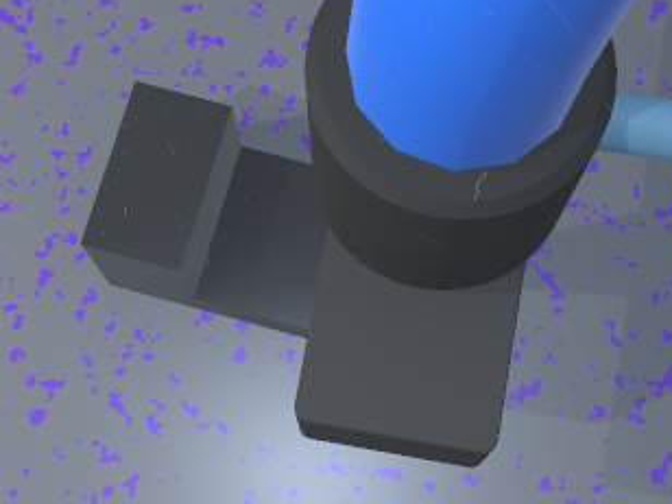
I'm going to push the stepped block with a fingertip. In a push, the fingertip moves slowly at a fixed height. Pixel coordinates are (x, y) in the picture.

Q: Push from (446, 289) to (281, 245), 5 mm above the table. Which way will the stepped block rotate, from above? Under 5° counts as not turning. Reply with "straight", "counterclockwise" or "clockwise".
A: straight
